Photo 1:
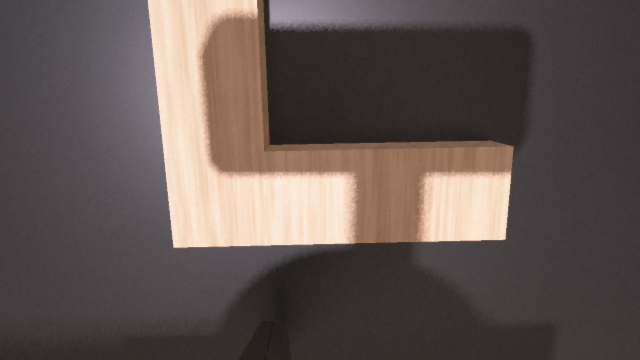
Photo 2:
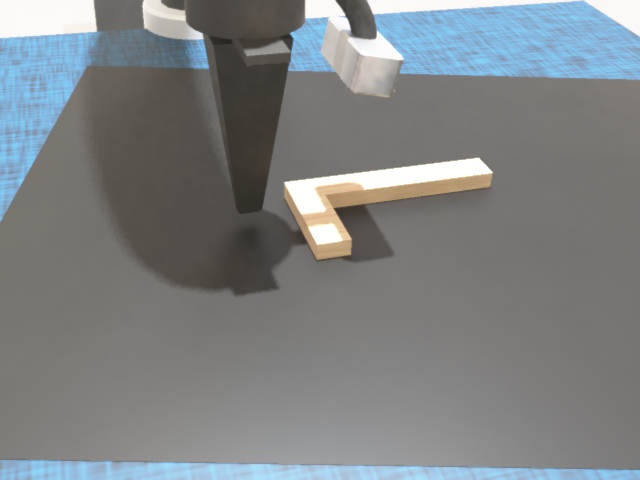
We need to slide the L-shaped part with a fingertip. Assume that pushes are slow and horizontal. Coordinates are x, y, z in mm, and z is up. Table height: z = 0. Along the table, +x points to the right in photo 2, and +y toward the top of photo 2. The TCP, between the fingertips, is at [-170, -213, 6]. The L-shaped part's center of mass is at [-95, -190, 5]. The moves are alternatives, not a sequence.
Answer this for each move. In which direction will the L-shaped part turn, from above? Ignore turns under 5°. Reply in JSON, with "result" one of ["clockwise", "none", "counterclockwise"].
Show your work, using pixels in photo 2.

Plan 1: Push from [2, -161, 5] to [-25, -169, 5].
Center of mass: [371, 195]
Path: [517, 176] to [478, 182]
Looking along the push, its line passes 1 mm left of the center of mass.
That leaves almost no lever to turn it.
Answer: {"result": "none"}

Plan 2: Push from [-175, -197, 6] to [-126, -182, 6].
Center of mass: [371, 195]
Path: [243, 196] to [321, 186]
Looking along the push, its line passes 17 mm left of the center of mass.
Pushing on the left turns it clockwise.
Answer: {"result": "clockwise"}

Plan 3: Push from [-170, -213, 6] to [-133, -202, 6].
Center of mass: [371, 195]
Path: [249, 211] to [310, 202]
The line of the push goes through the center of mass.
That leaves almost no lever to turn it.
Answer: {"result": "none"}

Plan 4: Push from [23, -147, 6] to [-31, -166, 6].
Center of mass: [371, 195]
Path: [544, 166] to [467, 178]
Looking along the push, its line passes 2 mm right of the center of mass.
That leaves almost no lever to turn it.
Answer: {"result": "none"}

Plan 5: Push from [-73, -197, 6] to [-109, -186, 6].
Center of mass: [371, 195]
Path: [408, 201] to [349, 190]
The line of the push goes through the center of mass.
That leaves almost no lever to turn it.
Answer: {"result": "none"}

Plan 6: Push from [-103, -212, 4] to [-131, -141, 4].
Center of mass: [371, 195]
Path: [360, 215] to [315, 158]
Looking along the push, its line passes 15 mm left of the center of mass.
Pushing on the left turns it clockwise.
Answer: {"result": "clockwise"}

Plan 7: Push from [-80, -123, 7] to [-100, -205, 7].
Center of mass: [371, 195]
Path: [387, 144] to [365, 206]
Looking along the push, its line passes 1 mm right of the center of mass.
That leaves almost no lever to turn it.
Answer: {"result": "none"}

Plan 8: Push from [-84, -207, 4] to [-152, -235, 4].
Center of mass: [371, 195]
Path: [390, 211] to [277, 233]
Looking along the push, its line passes 20 mm left of the center of mass.
Pushing on the left turns it clockwise.
Answer: {"result": "clockwise"}
